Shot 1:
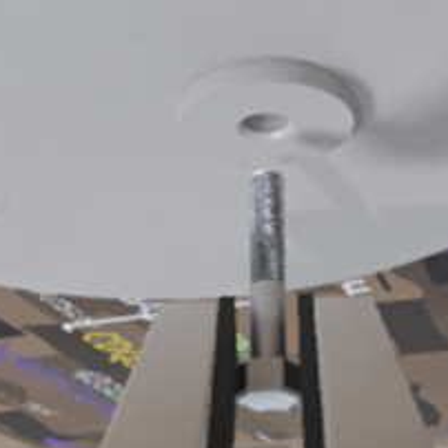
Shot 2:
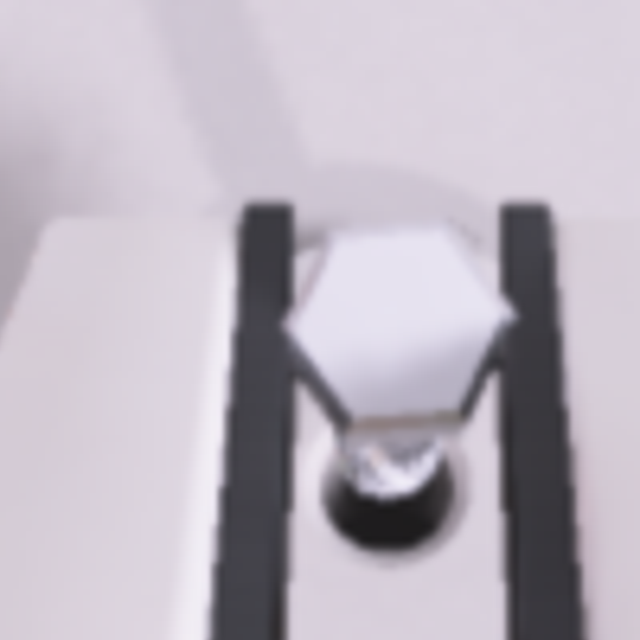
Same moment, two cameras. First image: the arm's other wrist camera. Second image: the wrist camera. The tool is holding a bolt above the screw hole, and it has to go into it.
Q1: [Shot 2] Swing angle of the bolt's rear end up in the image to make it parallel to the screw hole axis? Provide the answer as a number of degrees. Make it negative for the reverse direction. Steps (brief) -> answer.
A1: Tip at x=386, y=444
20 mm back along its center line: x=394, y=358
If it were straight, that would be at x=384, y=302
The difference has a component of 55.3 px down in the image
At about 30.45 px/mm, that's 55.3 / 30.45 = 1.8 mm
Its rear end leans asin(1.8 / 20) = 5° that way, so its tip points up in the image
Answer: 5

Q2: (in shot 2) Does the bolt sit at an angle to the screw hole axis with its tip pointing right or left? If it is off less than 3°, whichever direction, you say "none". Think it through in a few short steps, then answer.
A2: Tip at x=386, y=444
20 mm back along its center line: x=394, y=358
If it were straight, that would be at x=384, y=302
The difference has a component of 9.6 px right
At about 31.49 px/mm, that's 9.6 / 31.49 = 0.3 mm
Its rear end leans asin(0.3 / 20) = 1° that way, so its tip points left
Answer: none

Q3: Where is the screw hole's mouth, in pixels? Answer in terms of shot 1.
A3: x=265, y=127

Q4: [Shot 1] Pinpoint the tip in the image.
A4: x=267, y=178

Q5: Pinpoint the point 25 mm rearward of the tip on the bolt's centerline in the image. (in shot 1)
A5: x=268, y=388

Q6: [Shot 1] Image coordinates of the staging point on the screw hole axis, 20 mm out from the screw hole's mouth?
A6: x=269, y=293

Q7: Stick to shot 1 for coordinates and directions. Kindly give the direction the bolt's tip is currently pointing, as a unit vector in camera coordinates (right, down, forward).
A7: [-0.01, -0.92, 0.40]

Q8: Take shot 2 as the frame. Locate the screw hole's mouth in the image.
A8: x=387, y=485

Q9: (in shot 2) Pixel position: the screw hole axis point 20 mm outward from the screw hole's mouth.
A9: x=385, y=356

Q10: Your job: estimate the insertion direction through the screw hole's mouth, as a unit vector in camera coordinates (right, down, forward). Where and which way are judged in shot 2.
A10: [0.00, 0.26, 0.97]

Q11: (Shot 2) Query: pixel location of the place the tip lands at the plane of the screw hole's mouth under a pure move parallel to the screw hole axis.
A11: x=386, y=480

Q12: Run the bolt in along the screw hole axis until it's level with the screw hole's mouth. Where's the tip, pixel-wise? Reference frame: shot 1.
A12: x=265, y=128

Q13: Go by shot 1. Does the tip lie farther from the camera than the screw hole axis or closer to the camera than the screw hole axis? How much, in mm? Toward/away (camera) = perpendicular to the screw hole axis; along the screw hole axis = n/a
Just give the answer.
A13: farther, 0.2 mm
